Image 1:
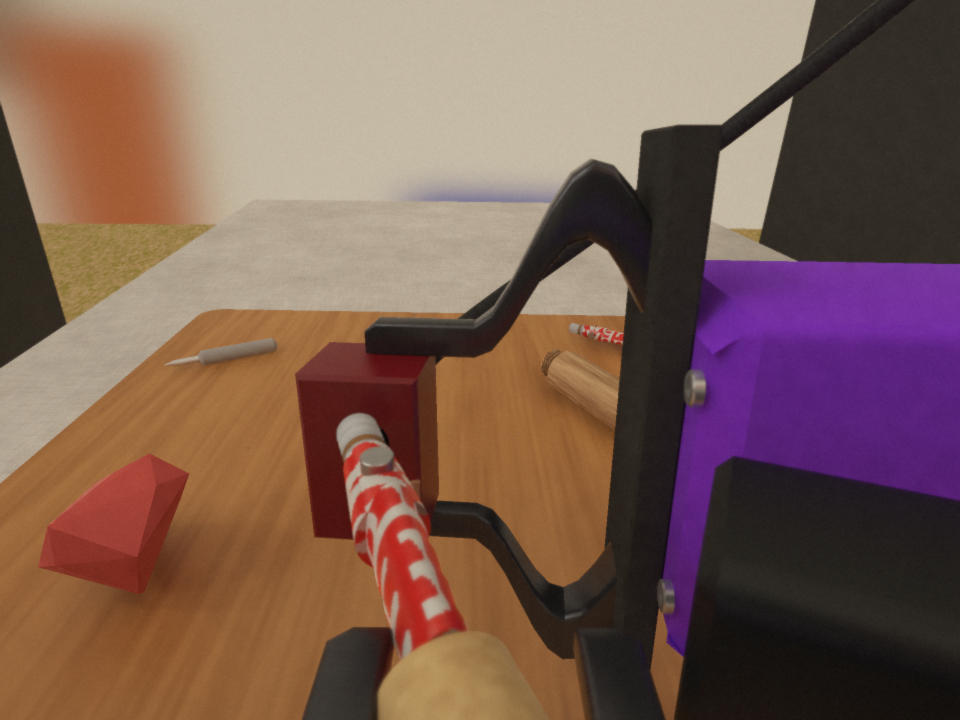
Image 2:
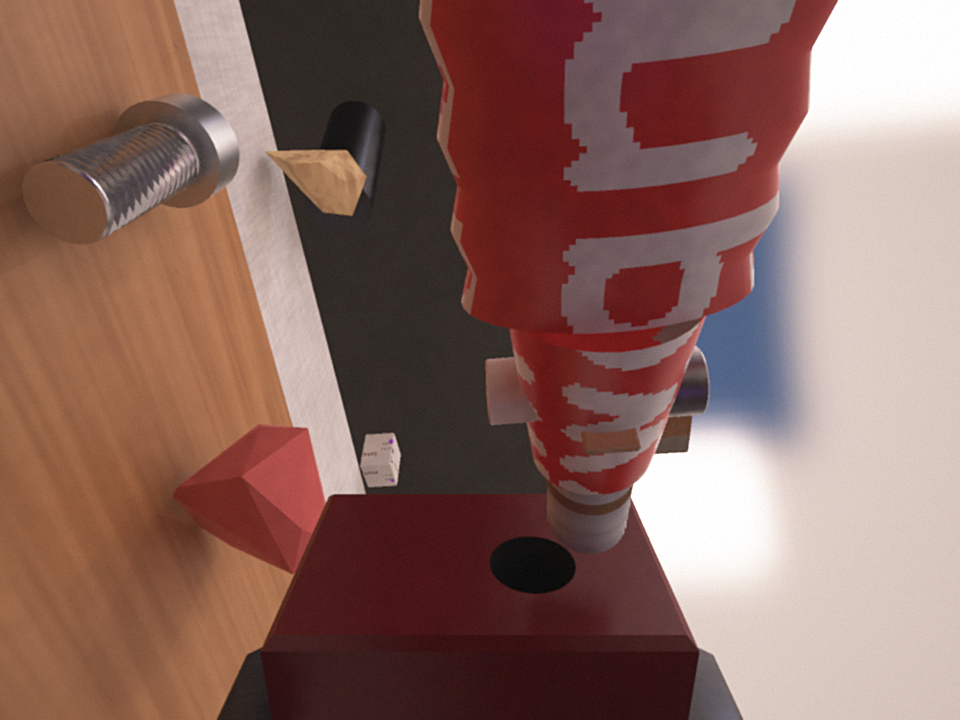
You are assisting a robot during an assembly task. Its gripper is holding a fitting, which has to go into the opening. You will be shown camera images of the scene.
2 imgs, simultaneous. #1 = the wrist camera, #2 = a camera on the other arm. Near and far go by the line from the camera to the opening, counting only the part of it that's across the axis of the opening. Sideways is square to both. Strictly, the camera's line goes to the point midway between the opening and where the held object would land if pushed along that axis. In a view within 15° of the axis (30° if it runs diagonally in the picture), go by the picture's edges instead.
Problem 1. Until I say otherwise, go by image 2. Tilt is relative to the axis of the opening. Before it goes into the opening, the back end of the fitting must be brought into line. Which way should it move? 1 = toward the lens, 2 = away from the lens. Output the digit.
2
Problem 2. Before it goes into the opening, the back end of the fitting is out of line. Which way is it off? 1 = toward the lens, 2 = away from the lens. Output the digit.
1
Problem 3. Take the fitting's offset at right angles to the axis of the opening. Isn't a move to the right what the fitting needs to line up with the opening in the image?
No
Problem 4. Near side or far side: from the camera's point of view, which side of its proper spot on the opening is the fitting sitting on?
Far side
